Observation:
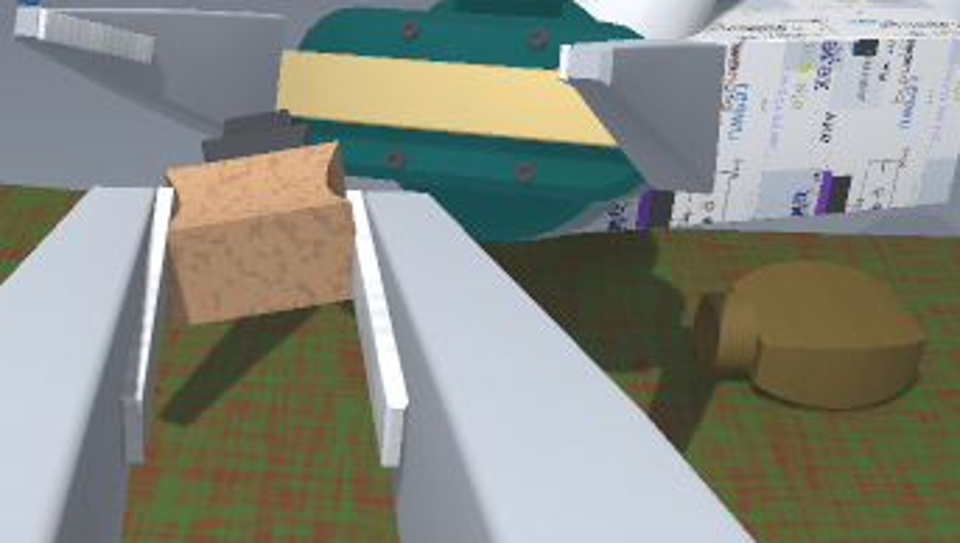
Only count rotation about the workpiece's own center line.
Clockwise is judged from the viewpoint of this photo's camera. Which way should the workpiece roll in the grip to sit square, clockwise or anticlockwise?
Clockwise
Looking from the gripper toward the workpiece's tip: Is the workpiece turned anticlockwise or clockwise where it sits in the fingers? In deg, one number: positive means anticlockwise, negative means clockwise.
+11
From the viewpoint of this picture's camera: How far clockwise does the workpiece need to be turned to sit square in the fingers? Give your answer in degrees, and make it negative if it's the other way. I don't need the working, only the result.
+11
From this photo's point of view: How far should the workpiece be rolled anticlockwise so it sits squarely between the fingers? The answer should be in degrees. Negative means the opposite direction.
-11
